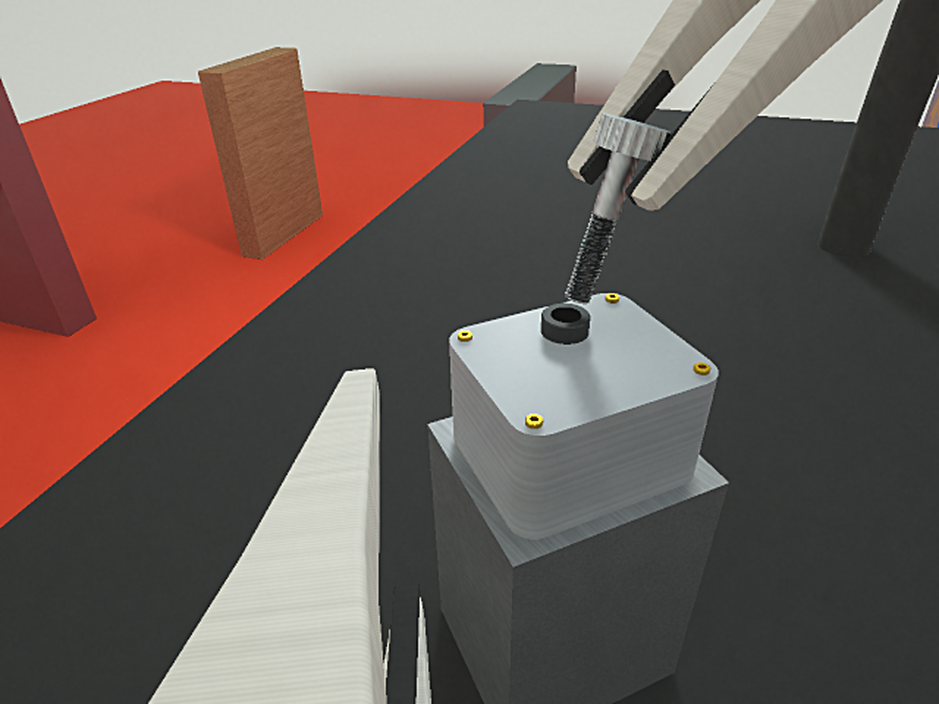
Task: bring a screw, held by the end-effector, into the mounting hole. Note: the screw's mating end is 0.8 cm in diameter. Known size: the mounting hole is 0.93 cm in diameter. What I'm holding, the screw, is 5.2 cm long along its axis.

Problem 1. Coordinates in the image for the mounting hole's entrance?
[565, 314]
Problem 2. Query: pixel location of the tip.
[577, 299]
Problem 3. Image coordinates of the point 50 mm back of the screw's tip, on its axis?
[634, 130]
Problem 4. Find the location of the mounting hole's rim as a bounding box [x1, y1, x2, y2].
[550, 306, 581, 322]
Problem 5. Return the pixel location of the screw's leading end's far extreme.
[576, 295]
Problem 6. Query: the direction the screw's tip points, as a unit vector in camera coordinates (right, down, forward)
[-0.24, 0.88, 0.42]
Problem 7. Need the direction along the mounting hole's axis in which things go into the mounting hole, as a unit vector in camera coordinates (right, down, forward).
[0.02, 0.83, 0.56]
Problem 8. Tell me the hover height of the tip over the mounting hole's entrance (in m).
0.0042 m
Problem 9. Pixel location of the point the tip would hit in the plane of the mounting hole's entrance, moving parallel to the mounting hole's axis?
[576, 310]
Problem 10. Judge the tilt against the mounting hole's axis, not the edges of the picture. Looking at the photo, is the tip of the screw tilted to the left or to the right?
To the left.
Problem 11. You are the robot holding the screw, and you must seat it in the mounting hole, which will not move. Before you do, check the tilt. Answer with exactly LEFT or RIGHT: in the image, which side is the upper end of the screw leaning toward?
RIGHT
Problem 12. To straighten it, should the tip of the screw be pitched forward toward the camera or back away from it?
The tip should be pitched back away from the camera.
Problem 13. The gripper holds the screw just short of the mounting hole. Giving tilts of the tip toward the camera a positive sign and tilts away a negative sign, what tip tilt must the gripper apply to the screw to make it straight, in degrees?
-11°
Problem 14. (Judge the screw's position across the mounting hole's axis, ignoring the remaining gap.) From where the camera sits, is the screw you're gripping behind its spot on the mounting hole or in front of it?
Behind
